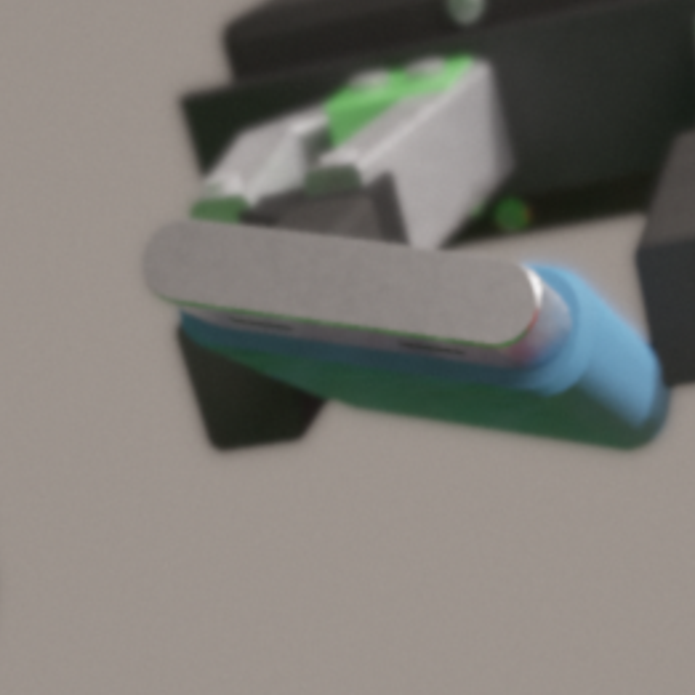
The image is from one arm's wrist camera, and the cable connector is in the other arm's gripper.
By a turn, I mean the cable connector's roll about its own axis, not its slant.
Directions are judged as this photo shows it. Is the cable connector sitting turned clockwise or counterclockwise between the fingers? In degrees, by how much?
clockwise, 16°
